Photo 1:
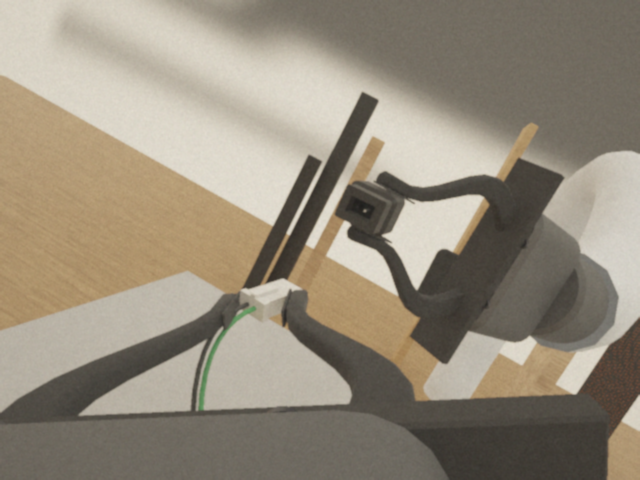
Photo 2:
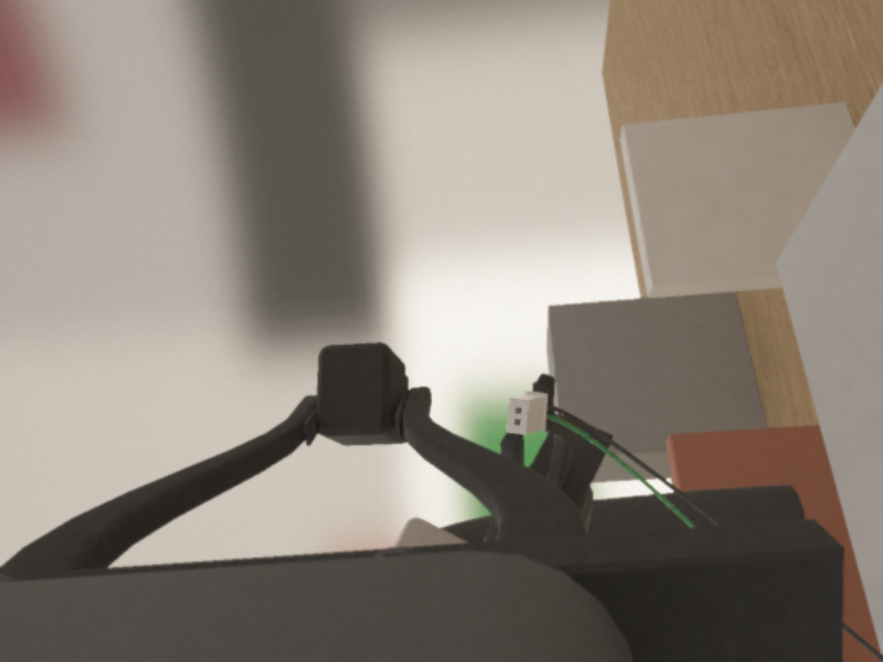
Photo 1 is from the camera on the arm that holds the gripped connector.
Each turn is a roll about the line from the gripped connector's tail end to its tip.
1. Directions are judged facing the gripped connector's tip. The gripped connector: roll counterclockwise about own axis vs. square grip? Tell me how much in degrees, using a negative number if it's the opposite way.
16.5
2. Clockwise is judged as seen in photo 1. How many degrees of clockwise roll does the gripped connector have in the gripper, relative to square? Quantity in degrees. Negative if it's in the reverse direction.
16.5
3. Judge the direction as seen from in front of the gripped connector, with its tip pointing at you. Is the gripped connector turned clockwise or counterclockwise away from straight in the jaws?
counterclockwise
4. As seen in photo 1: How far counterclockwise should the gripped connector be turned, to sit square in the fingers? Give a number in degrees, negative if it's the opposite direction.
16.5
